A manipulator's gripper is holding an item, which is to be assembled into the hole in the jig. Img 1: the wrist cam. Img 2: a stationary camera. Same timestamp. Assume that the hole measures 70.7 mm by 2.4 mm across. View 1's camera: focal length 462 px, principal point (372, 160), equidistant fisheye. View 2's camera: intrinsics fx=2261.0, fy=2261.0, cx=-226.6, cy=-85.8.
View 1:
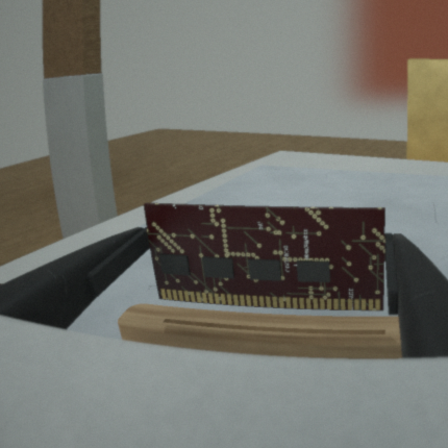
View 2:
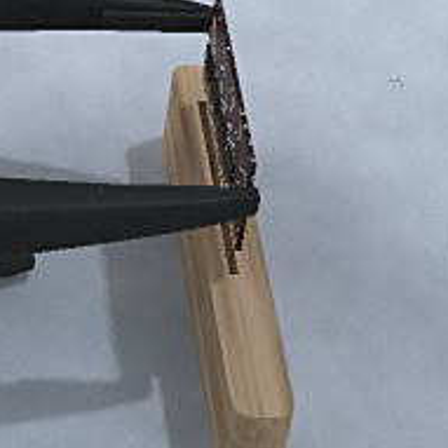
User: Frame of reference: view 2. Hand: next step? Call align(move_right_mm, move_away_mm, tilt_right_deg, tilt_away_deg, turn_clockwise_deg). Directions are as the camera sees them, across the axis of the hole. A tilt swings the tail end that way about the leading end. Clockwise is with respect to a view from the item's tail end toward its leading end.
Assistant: align(0.0, -0.1, 0, 0, 0)
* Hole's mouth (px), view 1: (268, 329)
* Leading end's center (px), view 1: (265, 306)
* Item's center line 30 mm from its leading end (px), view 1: (257, 212)
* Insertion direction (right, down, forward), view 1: [0.00, 0.98, 0.22]
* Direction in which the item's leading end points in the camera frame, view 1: [0.00, 0.97, 0.22]
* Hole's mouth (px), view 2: (217, 183)
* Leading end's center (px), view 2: (220, 161)
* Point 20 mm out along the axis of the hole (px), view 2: (226, 130)
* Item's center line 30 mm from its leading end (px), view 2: (234, 80)
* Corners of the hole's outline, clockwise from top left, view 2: (197, 101), (205, 102), (238, 272), (229, 272)
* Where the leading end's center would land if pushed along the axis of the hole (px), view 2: (217, 183)
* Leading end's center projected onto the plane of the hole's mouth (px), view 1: (268, 329)
